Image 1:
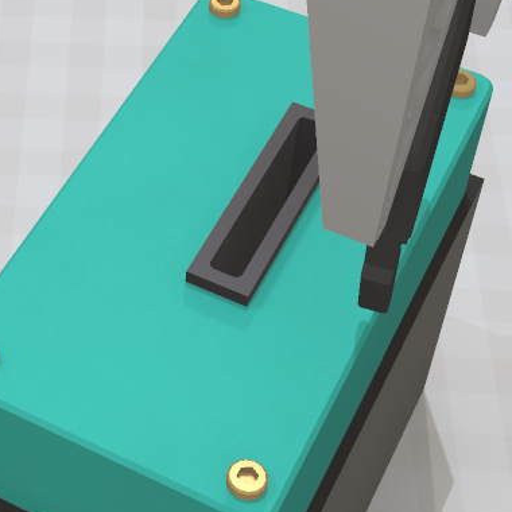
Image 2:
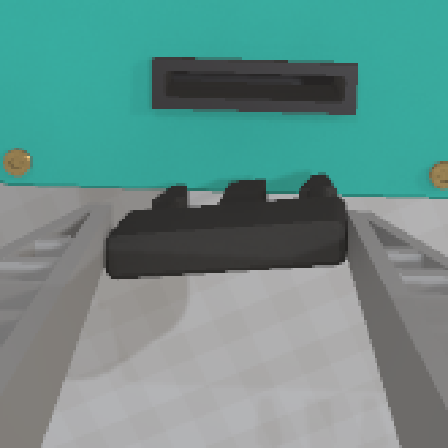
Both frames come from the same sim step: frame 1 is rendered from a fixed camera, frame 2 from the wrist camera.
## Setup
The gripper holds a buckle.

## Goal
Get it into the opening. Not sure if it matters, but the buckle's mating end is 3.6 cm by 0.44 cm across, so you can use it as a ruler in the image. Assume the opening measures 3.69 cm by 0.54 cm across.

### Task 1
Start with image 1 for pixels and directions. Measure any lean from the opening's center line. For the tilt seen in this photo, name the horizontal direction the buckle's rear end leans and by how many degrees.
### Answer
Left, 2.2°
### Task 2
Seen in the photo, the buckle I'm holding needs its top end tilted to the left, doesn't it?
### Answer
No
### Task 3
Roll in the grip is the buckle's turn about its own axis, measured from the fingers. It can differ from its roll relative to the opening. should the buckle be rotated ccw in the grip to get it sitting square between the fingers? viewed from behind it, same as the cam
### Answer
no
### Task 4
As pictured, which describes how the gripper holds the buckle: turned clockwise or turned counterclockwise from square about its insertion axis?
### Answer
It's held turned counterclockwise from square.
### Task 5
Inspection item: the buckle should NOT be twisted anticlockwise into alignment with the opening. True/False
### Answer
True
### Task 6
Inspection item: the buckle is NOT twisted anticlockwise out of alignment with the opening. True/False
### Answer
False
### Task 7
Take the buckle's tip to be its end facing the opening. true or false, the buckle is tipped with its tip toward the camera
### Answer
false
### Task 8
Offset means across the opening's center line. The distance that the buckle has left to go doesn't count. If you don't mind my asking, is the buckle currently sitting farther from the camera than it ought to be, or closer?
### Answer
closer
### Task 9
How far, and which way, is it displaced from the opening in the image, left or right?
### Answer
19.8 mm right
